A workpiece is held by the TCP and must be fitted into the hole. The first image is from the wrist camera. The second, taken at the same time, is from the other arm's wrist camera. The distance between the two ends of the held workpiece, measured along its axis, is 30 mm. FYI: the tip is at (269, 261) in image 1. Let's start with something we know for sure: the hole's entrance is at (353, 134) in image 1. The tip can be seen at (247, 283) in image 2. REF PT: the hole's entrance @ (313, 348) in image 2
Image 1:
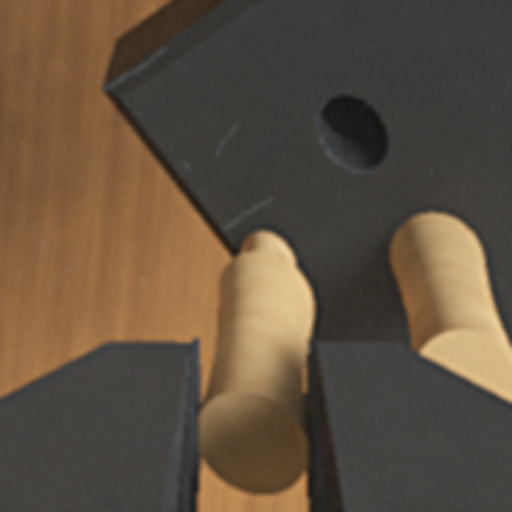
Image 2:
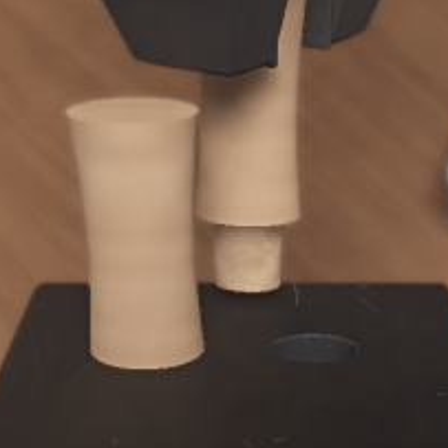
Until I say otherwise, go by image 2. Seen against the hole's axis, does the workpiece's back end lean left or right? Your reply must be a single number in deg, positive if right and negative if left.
0
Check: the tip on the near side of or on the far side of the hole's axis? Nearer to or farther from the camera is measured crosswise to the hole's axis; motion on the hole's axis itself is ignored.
Far side
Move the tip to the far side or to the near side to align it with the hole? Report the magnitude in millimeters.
Near side, 13.5 mm
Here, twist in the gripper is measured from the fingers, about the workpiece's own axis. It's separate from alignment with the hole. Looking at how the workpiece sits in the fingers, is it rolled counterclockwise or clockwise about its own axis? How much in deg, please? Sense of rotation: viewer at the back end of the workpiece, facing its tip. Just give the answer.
Counterclockwise, 24°
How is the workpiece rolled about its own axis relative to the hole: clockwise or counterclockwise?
Clockwise
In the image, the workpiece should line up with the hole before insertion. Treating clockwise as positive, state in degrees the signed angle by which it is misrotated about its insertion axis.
+10°
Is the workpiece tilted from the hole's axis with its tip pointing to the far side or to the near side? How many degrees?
Near side, 4°
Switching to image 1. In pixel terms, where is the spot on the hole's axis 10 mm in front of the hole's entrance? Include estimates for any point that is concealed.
(360, 178)
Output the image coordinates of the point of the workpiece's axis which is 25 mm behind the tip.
(255, 411)
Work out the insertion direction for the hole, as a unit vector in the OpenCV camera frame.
[0.01, -0.58, 0.81]
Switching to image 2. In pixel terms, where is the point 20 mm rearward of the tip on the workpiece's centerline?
(248, 85)
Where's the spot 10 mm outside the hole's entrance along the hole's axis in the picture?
(318, 248)
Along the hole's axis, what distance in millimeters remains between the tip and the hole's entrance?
0.7 mm
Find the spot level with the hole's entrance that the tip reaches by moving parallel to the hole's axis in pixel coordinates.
(247, 289)
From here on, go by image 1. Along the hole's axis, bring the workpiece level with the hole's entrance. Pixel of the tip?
(269, 258)
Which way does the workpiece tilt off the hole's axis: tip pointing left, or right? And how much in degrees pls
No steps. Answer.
Right, 3°
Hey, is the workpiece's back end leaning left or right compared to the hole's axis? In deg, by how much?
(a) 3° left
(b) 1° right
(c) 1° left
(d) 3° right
a
